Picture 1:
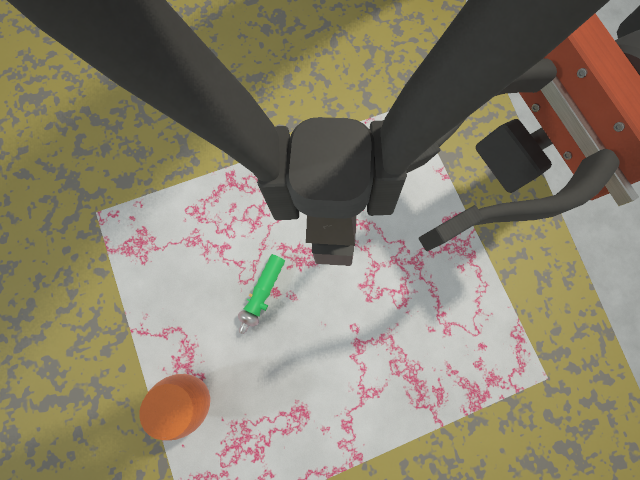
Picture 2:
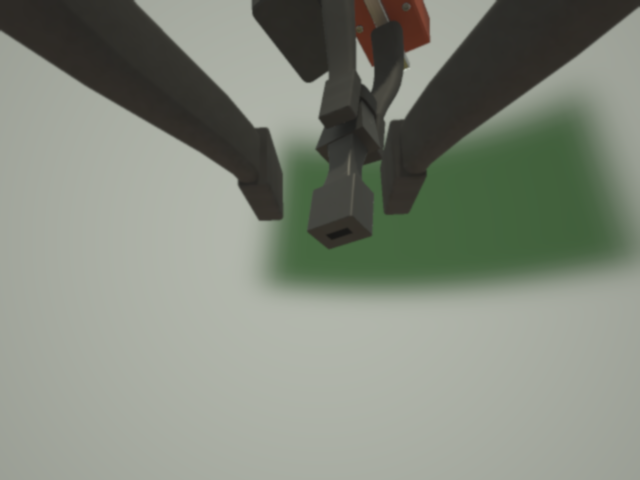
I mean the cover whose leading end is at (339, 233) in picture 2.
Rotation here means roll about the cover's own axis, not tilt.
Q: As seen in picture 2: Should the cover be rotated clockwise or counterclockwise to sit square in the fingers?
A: Clockwise

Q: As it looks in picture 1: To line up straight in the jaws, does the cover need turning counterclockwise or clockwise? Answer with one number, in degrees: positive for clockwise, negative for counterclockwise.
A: -6

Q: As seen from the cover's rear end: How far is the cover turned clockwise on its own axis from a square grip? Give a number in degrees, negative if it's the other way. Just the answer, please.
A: 6

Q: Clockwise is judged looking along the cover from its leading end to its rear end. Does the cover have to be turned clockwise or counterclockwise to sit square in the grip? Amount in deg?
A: Clockwise, 6 degrees
